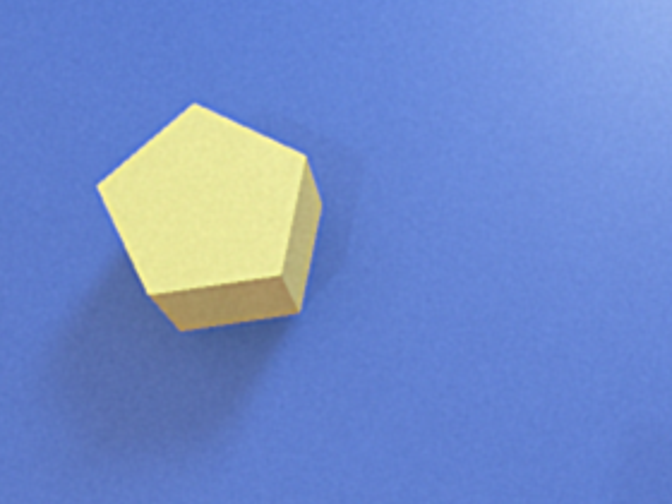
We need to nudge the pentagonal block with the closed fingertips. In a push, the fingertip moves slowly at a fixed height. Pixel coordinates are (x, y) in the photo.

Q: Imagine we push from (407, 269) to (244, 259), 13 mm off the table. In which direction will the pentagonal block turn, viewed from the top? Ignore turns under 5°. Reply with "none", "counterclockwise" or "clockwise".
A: clockwise

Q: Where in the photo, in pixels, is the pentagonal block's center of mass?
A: (219, 225)

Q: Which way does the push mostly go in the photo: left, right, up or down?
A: left
